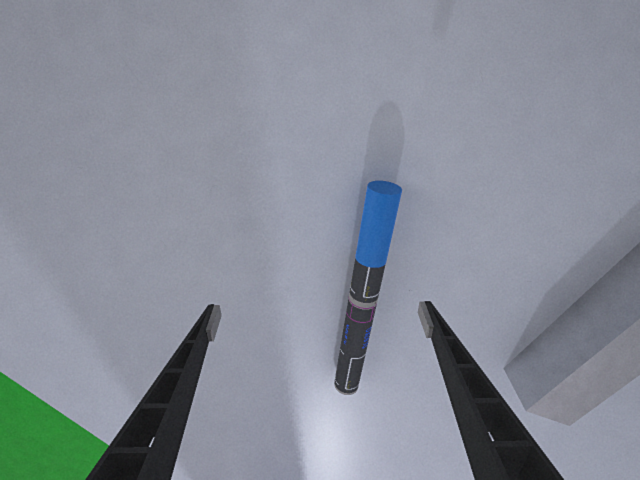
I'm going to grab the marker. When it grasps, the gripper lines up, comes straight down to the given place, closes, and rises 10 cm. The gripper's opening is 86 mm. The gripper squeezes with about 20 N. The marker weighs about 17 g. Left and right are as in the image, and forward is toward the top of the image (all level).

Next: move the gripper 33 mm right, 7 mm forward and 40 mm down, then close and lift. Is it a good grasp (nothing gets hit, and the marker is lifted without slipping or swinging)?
Yes.

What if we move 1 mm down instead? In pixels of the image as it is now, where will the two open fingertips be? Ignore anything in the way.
(221, 308) and (417, 305)

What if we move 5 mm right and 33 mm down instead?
(245, 266) and (413, 263)

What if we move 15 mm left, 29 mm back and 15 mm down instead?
(204, 332) and (373, 329)

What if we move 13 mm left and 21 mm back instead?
(199, 344) and (384, 341)

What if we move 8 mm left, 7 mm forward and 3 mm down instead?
(201, 293) and (399, 290)

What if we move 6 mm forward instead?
(219, 299) and (419, 296)

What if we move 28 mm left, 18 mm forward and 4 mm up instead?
(143, 282) and (357, 279)

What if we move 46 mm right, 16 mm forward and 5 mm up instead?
(326, 285) and (539, 282)
